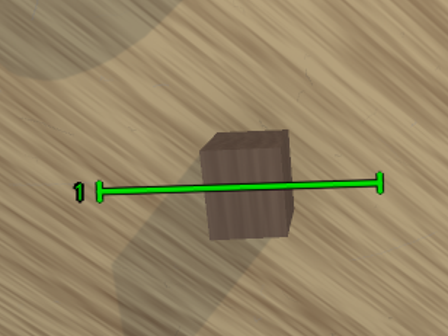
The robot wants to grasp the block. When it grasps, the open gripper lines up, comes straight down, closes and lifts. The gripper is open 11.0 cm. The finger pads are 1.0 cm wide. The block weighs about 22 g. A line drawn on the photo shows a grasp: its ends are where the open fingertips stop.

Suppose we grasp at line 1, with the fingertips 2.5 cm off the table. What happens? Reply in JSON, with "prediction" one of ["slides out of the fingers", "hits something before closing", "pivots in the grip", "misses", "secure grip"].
{"prediction": "secure grip"}
